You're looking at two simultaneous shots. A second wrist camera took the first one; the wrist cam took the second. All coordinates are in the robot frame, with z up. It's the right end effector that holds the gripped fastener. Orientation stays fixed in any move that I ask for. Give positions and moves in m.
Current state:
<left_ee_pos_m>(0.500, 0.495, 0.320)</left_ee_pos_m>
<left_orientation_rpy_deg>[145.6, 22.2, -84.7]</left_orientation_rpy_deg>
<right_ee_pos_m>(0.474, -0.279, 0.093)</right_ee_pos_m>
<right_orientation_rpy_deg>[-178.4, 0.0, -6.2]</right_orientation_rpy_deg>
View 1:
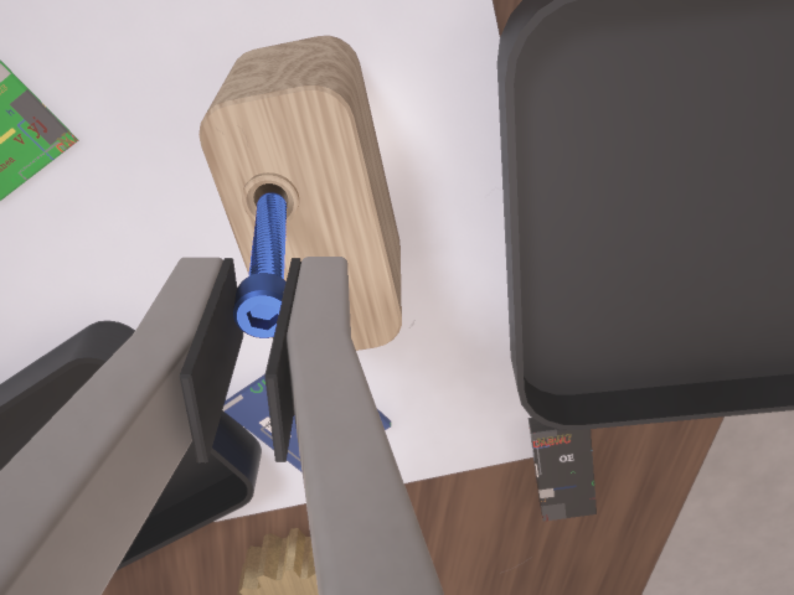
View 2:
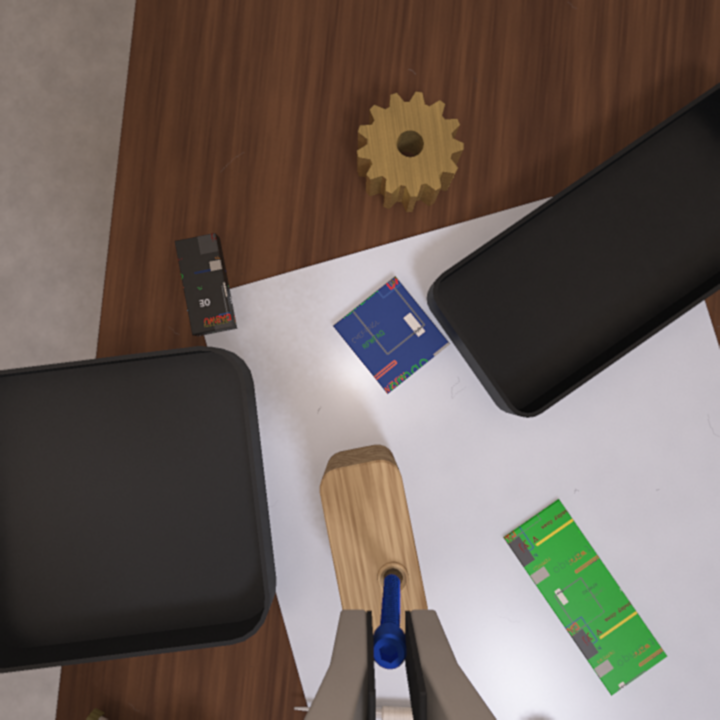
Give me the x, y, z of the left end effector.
(0.500, 0.495, 0.320)
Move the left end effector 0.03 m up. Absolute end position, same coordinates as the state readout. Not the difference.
(0.500, 0.495, 0.350)
